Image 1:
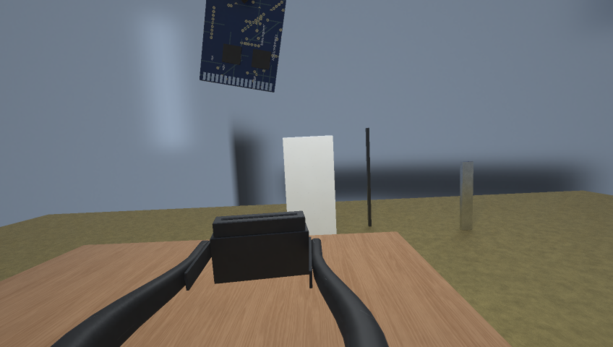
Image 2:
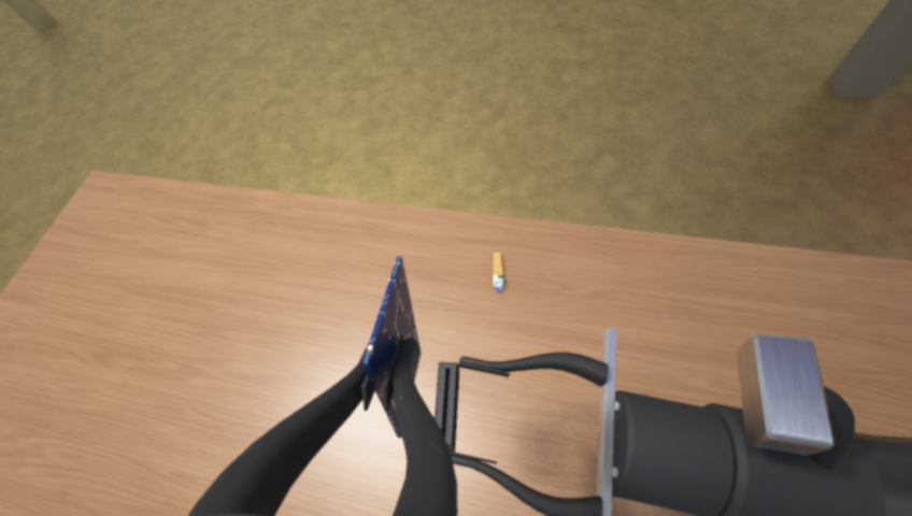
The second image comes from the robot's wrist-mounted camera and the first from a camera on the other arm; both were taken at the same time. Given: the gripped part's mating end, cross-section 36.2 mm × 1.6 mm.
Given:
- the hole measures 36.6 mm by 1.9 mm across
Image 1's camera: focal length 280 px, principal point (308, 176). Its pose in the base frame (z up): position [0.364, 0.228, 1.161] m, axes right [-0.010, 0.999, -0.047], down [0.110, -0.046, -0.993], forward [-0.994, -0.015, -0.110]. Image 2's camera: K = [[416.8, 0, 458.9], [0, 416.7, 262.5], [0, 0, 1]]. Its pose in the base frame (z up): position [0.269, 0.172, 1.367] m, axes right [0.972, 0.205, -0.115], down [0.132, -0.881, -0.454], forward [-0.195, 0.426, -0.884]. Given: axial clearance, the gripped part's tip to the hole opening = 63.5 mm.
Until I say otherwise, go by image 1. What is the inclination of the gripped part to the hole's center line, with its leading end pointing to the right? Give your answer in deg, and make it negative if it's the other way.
-10

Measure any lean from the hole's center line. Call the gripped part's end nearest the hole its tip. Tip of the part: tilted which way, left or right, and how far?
10° to the left

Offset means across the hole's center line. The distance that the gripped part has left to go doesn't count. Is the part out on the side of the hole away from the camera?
Yes

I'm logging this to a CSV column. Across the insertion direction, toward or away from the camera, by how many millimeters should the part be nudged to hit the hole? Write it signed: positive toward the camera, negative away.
12

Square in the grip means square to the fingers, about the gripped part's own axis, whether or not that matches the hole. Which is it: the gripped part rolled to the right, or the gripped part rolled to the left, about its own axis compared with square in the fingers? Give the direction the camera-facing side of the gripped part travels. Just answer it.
left
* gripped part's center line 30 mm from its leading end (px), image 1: (244, 21)
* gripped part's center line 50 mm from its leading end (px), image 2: (393, 336)
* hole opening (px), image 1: (259, 216)
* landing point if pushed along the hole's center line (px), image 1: (246, 209)

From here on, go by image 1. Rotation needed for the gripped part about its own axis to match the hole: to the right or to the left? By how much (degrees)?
right, 6 degrees

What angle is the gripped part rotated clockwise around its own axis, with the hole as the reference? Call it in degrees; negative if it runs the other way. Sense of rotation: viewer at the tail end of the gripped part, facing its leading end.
6
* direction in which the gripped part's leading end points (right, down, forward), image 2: [0.02, 0.61, 0.79]
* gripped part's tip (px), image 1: (237, 86)
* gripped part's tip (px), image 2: (410, 393)
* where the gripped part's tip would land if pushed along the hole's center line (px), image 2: (423, 414)
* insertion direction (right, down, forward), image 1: [0.02, 0.98, 0.21]
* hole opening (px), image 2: (445, 401)
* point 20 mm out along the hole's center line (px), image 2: (444, 395)
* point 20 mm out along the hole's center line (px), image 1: (257, 177)
